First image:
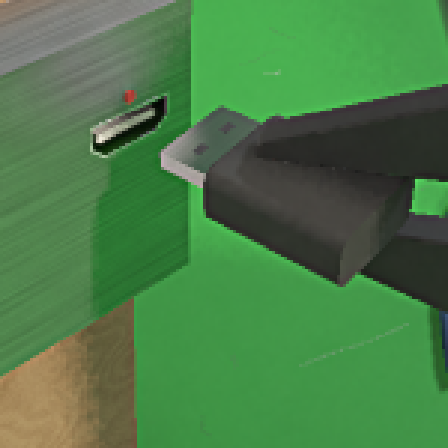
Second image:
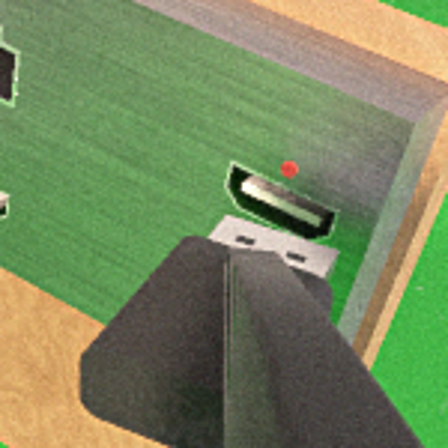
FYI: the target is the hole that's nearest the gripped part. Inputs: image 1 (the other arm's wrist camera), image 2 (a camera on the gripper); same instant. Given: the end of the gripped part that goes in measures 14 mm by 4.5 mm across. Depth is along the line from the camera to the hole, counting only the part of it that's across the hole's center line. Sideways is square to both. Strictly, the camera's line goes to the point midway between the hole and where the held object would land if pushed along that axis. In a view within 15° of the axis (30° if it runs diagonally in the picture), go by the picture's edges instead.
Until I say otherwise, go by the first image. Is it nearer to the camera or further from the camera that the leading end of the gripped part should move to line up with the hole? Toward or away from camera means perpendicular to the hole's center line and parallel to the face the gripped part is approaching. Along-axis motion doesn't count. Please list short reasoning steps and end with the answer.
The first image: tip at (190, 139), hole at (129, 127)
The second image: tip at (279, 247), hole at (278, 206)
Let g be the gap along the axis, d the offset away from the first image's camera, and s the offset downward in the first image
s ≈ -2.7 mm
In the first image it looks 8.4 mm out along the axis: 0.77 g + 0.63 d + 0.01 s = 8.4
In the second image it looks 3.9 mm across the axis (down is positive): 0.97 d - 0.23 s = 3.9
Solving: g = 8.2 mm, d = 3.4 mm
So: nearer
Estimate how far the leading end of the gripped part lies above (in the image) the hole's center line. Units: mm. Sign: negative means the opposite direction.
2.7
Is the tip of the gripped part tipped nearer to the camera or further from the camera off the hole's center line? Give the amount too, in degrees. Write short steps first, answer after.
If it were straight, the gripped part would be seen about 53° from end-on
It's seen about 61° from end-on
Its back end leans 61 - 53 = 8° further from the camera, so its tip points nearer to the camera
So: 8° nearer
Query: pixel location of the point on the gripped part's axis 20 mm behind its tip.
(305, 195)
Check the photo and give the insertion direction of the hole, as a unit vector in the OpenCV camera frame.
[-0.71, -0.40, 0.57]
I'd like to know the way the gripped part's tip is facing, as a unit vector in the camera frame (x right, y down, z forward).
[-0.79, -0.40, 0.46]
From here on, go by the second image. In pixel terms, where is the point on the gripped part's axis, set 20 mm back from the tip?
(214, 340)
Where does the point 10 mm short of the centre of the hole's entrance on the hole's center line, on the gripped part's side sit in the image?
(242, 235)
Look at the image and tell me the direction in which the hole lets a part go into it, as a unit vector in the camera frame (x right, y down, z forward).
[0.48, -0.43, 0.76]
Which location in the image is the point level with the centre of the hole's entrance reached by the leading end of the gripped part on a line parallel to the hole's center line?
(307, 222)
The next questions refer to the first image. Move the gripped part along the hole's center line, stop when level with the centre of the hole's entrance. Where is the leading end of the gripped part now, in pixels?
(151, 118)
